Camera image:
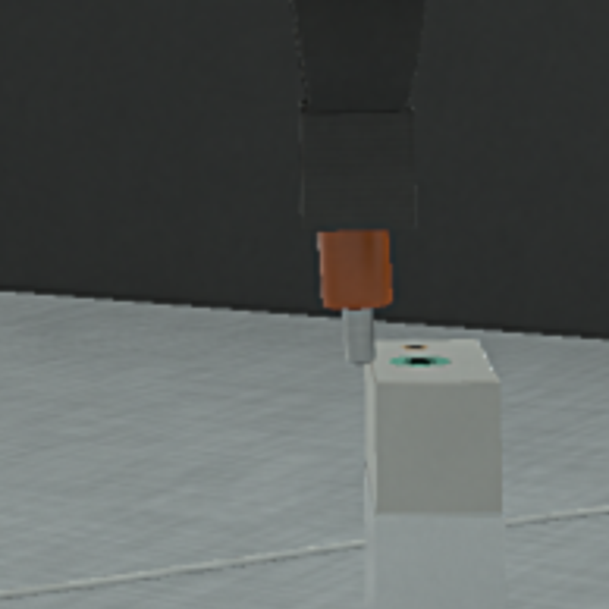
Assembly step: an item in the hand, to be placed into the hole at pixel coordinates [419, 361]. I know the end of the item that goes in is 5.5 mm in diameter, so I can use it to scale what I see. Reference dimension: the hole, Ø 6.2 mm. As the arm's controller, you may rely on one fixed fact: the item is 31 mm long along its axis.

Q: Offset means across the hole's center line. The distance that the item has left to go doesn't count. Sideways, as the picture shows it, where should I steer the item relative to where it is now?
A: Further right

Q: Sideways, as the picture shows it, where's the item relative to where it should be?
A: Too far left

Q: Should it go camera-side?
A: No.

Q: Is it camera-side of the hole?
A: Yes.

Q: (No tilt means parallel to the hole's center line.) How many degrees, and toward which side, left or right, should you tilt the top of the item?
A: 2 degrees, right
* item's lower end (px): (361, 362)
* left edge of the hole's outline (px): (403, 361)
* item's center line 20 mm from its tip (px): (354, 252)
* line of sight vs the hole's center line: 80°
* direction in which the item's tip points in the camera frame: [0.09, 0.98, 0.15]
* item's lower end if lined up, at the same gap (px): (419, 332)
